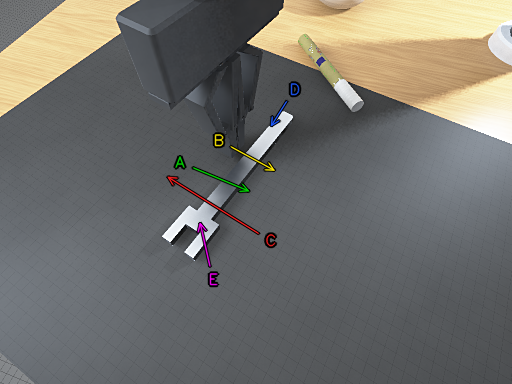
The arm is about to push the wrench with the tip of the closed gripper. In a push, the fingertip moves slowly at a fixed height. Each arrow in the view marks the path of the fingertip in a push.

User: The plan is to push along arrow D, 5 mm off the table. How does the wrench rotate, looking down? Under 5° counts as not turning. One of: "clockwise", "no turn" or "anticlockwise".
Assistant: no turn
